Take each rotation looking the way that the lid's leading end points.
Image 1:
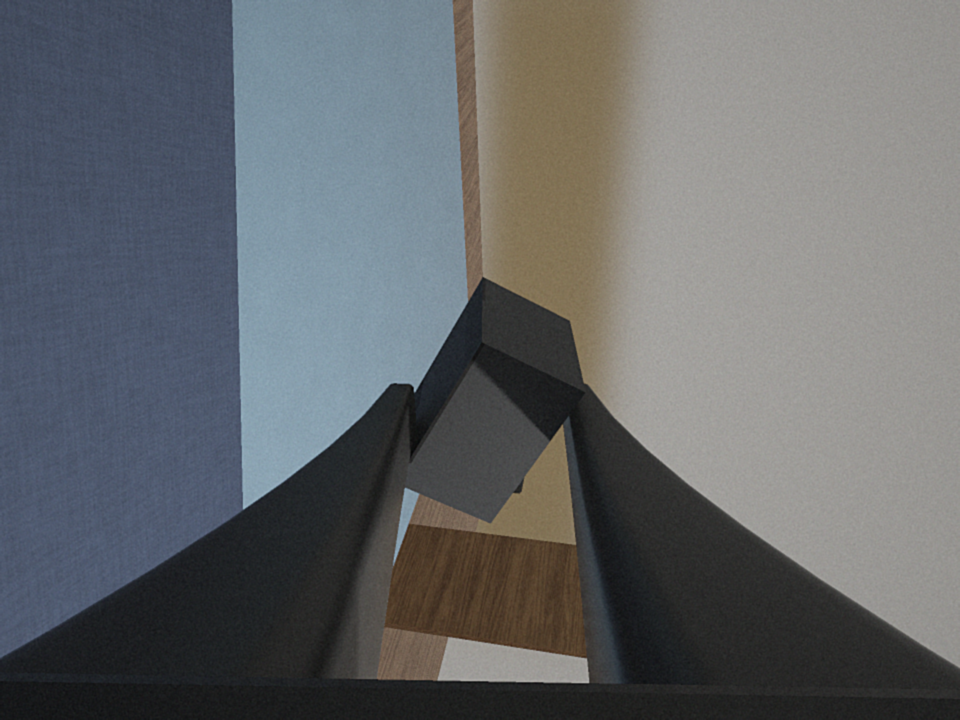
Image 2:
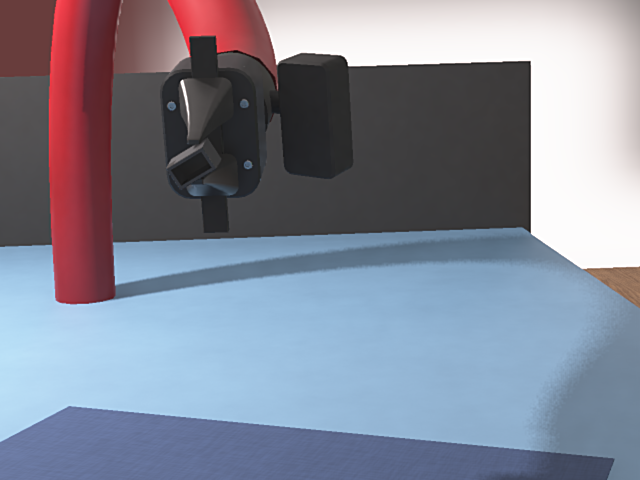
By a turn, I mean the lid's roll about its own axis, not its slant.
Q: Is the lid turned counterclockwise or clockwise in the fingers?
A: Clockwise
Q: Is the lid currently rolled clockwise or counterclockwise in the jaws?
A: Clockwise
